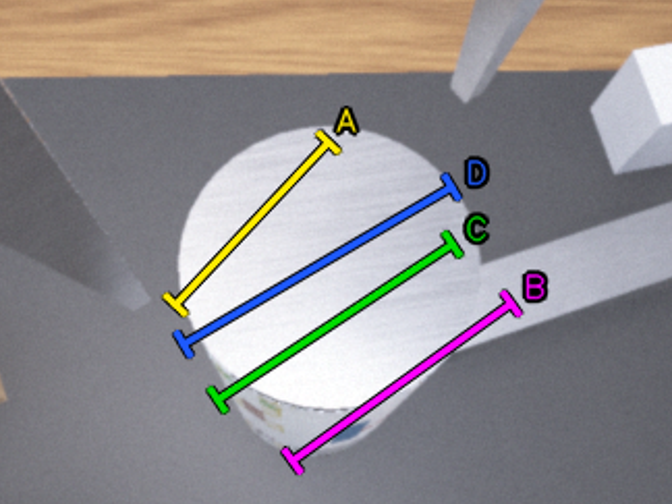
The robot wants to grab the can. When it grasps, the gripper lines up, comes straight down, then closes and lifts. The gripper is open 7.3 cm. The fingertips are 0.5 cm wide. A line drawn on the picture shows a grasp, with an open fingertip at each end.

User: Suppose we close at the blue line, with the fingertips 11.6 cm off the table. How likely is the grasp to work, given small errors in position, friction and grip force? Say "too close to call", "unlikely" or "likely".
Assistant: likely
